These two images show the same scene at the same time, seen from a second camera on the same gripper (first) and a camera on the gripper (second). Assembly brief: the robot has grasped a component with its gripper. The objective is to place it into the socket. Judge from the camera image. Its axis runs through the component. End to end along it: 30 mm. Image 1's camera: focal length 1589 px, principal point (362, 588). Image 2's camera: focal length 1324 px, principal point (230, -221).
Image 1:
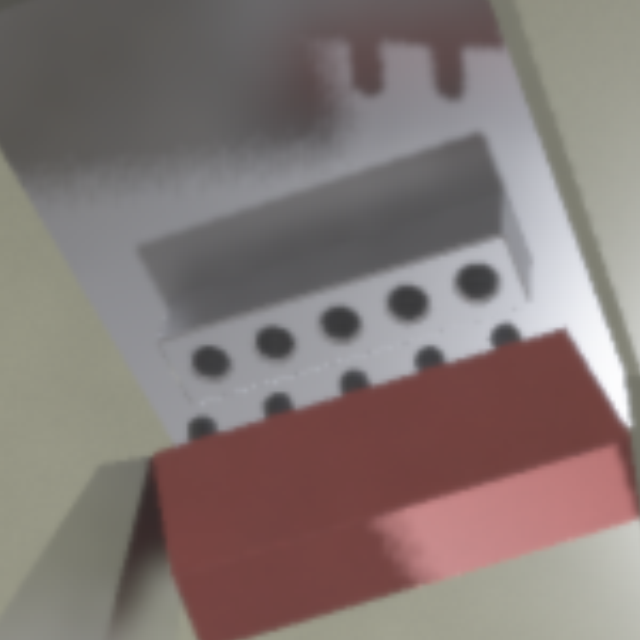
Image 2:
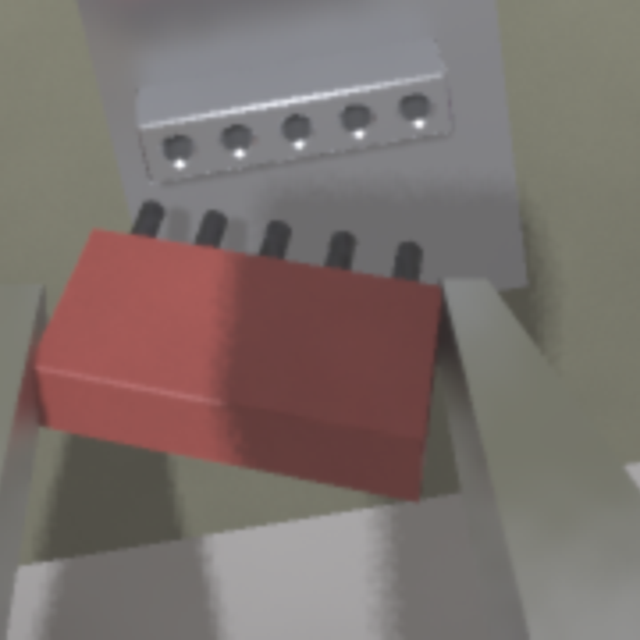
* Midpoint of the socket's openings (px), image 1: (339, 325)
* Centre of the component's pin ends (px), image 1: (353, 382)
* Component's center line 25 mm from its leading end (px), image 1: (403, 517)
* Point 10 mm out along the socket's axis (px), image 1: (330, 378)
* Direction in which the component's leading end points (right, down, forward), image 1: [-0.18, -0.58, 0.79]
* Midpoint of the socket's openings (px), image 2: (296, 130)
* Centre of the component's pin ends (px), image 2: (279, 230)
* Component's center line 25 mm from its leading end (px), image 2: (230, 397)
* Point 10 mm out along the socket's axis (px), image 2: (304, 179)
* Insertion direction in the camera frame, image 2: [-0.05, -0.37, 0.93]
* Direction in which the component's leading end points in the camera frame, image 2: [0.24, -0.40, 0.88]
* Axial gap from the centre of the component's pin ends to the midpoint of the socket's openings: 1.6 cm
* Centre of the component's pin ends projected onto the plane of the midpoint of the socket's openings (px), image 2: (269, 149)
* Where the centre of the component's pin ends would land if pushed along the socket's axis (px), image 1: (366, 298)
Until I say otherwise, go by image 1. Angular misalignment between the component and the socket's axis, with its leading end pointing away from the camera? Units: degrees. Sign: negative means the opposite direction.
9
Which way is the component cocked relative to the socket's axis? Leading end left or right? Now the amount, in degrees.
Left, 14°
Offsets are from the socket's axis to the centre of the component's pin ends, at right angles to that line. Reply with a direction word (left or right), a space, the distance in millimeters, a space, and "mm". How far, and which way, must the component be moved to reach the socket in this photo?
left 2 mm
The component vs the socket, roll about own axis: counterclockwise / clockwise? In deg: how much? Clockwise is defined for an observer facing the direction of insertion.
Clockwise, 9°
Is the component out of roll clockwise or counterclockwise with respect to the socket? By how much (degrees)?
Clockwise, 9°
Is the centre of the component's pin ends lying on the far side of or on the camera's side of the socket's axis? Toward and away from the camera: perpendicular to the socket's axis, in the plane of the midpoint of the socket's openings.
Camera's side
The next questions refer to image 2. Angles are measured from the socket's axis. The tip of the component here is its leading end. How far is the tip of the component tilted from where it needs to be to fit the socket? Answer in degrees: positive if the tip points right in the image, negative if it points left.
+17°
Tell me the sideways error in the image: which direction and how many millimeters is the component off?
Left, 4 mm
